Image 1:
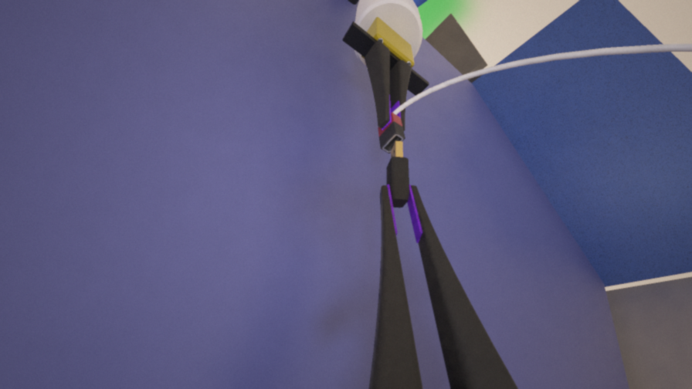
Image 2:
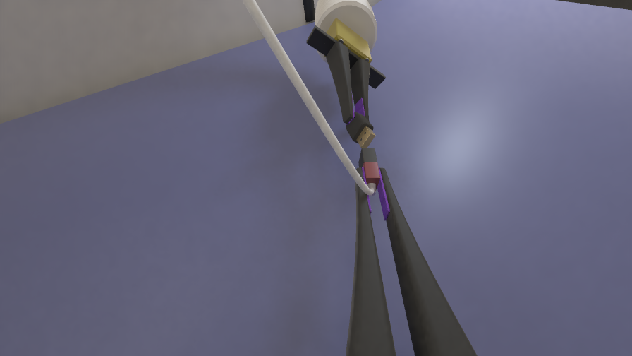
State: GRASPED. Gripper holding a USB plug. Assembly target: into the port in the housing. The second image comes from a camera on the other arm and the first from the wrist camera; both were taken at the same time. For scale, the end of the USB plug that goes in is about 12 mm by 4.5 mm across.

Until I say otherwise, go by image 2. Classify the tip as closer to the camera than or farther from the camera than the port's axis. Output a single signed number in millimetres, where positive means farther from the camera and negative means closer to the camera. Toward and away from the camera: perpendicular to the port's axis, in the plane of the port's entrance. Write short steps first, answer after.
Image 2: tip at (368, 141), port at (366, 155)
Image 1: tip at (396, 146), port at (392, 143)
Let g be the gap along the axis, d the offset away from image 2's camera, and s the offset to the right in image 2
s ≈ 2.8 mm
In image 2 it looks 9.0 mm out along the axis: 0.75 g - 0.66 d + 0.01 s = 9.0
In image 1 it looks 2.0 mm across the axis (right is positive): -0.91 d - 0.41 s = 2.0
Solving: g = 8.9 mm, d = -3.5 mm
Answer: -3.5
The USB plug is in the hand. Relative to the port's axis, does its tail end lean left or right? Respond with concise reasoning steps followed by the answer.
Tip at (368, 141)
30 mm back along its center line: (356, 124)
If it were straight, that would be at (363, 113)
The difference has a component of 8.8 px left
At about 1.32 px/mm, that's 8.8 / 1.32 = 6.7 mm
Its tail end leans asin(6.7 / 30) = 13° that way, so its tip points right
Answer: left
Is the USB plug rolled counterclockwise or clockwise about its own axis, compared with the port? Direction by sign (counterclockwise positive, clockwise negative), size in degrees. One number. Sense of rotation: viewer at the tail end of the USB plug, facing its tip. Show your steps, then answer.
Across its tip, its midline runs from (363, 148) to (373, 134)
Matched to the port, that would run from (367, 149) to (369, 133)
So it's rolled about 29° counterclockwise
Answer: 29
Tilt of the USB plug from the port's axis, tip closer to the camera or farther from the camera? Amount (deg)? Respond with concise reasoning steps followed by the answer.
Tip at (368, 141)
30 mm back along its center line: (356, 124)
If it were straight, that would be at (363, 113)
The difference has a component of 7.6 px farther from the camera
At about 1.01 px/mm, that's 7.6 / 1.01 = 7.5 mm
Its tail end leans asin(7.5 / 30) = 14° that way, so its tip points closer to the camera
Answer: 14 degrees closer
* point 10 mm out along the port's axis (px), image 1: (394, 153)
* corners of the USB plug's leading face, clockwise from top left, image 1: (395, 140), (402, 141), (397, 151), (390, 151)
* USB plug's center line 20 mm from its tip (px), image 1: (397, 175)
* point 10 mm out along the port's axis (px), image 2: (364, 144)
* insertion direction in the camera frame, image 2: [-0.01, 0.81, -0.59]
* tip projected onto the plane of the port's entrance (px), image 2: (369, 151)
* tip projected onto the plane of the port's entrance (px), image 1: (394, 138)
